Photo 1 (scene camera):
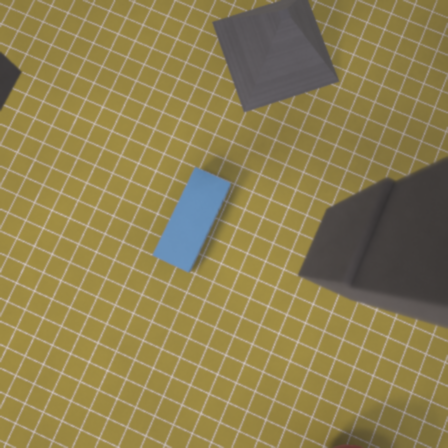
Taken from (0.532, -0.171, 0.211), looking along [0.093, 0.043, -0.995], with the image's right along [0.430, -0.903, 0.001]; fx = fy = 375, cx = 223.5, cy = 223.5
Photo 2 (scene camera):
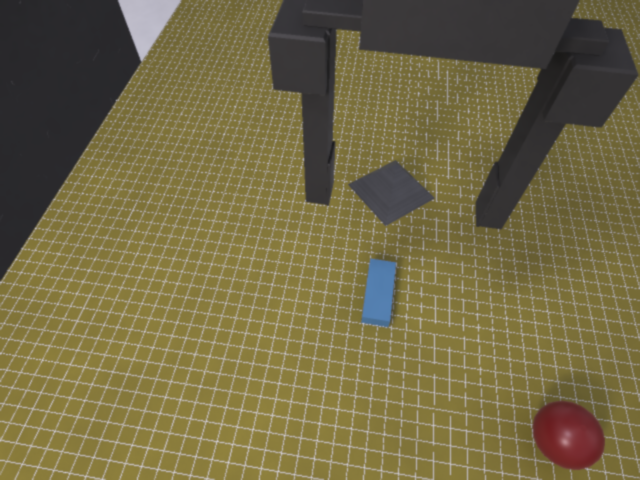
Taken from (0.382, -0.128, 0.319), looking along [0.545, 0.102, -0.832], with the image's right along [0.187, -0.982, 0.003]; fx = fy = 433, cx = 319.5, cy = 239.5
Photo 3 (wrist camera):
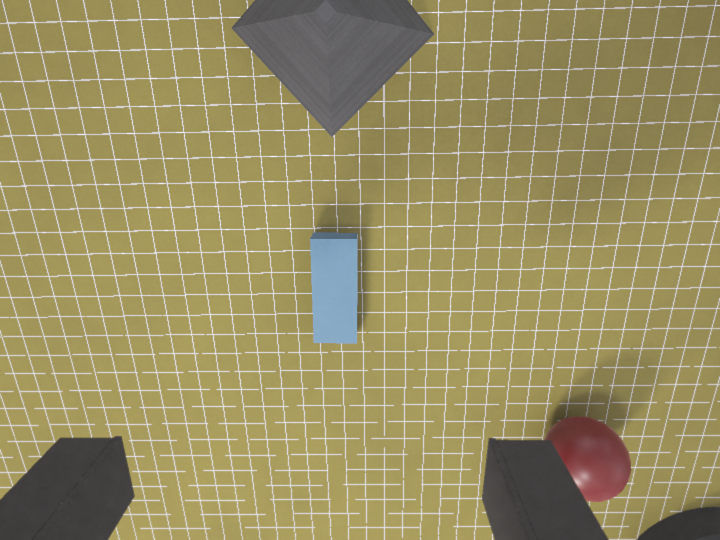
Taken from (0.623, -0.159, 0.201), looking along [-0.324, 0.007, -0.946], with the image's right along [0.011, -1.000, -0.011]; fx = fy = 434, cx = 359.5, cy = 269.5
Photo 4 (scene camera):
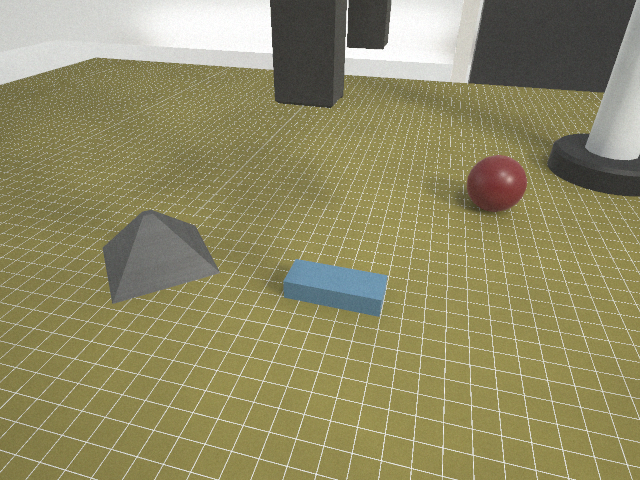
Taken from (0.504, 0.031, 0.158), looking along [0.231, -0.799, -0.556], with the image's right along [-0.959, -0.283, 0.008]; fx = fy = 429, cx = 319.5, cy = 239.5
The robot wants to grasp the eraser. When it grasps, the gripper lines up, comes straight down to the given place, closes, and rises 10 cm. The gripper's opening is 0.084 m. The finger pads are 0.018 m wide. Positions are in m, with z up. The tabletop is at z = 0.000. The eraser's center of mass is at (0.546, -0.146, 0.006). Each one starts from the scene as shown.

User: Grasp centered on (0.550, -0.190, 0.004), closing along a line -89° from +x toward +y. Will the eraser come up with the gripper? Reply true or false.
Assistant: false

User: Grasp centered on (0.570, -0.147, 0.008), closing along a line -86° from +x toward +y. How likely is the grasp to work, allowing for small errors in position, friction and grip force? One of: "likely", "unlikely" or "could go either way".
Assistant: likely

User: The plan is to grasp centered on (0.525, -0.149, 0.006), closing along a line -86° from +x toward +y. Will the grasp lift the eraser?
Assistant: Yes.

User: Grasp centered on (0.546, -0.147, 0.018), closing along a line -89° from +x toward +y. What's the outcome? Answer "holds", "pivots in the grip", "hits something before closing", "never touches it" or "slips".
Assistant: never touches it

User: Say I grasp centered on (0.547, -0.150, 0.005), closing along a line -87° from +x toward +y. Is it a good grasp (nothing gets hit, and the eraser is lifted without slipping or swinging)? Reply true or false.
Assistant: true

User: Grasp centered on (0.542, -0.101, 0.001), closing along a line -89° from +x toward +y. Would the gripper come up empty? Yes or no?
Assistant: Yes

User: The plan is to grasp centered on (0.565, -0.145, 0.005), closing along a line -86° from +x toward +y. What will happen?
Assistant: It's held firmly, and lifts cleanly.

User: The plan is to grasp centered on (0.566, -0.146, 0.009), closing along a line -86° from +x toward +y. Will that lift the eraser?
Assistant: Yes.

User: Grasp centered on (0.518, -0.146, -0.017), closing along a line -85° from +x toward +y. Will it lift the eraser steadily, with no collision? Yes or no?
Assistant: No

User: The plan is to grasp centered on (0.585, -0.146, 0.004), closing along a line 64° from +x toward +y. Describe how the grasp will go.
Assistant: A finger catches its edge, and pushes it aside.
